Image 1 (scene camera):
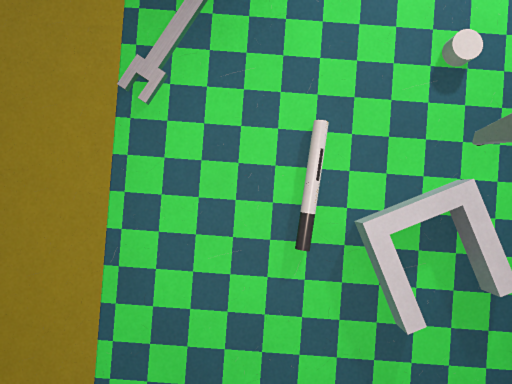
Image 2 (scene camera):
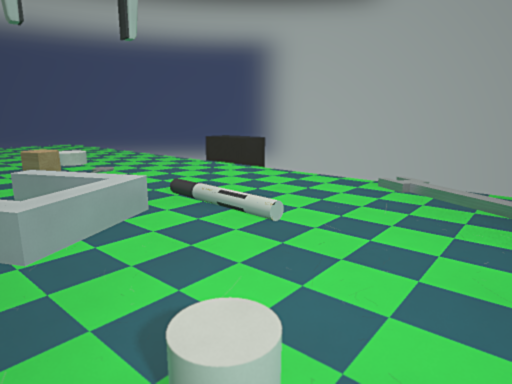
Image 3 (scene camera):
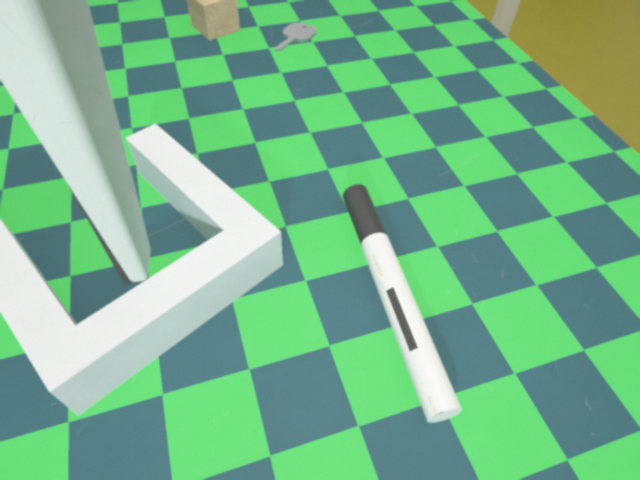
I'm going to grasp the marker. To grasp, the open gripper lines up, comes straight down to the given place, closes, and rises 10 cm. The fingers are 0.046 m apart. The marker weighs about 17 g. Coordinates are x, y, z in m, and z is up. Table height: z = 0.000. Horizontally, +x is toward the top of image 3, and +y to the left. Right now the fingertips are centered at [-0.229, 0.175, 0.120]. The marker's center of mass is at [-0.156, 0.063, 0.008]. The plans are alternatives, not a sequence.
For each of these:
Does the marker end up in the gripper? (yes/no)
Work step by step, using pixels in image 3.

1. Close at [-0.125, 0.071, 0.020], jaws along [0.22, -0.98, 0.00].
Open fingertips: [334, 233] and [414, 220]
Their height above the table: 0.020 m
Way in: clear.
Between the pads: nothing. They close 0.004 m short of it.
Answer: no

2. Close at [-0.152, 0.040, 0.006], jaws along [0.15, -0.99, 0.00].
Open fingertips: [393, 286] and [474, 276]
Their height above the table: 0.006 m
Way in: a finger hits the marker at [396, 283].
Answer: no
